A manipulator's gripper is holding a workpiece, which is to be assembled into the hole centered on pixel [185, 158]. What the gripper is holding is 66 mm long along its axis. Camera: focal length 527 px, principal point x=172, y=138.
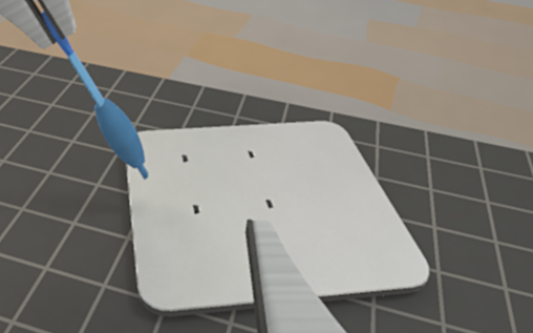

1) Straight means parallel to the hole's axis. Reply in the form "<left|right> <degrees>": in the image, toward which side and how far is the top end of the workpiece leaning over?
left 29
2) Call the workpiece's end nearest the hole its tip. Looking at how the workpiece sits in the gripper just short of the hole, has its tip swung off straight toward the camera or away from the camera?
Its tip has swung 12° toward the camera.
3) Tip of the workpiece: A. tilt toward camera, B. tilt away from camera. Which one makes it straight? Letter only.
B
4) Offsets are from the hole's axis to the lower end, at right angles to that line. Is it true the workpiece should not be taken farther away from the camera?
No
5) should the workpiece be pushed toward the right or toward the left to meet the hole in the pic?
toward the right
